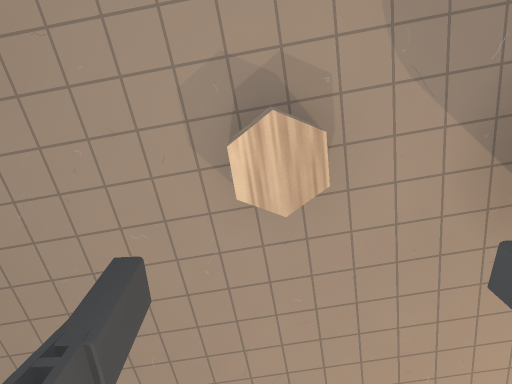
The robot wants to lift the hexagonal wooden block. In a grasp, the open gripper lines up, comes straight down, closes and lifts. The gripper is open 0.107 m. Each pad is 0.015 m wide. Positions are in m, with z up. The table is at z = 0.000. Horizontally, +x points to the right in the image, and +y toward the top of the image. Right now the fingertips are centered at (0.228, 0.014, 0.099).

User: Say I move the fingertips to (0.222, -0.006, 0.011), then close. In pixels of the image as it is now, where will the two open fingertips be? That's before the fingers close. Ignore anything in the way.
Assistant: (187, 217) and (366, 209)

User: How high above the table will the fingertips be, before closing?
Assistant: 0.011 m

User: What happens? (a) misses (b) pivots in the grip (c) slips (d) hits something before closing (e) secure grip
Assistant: c
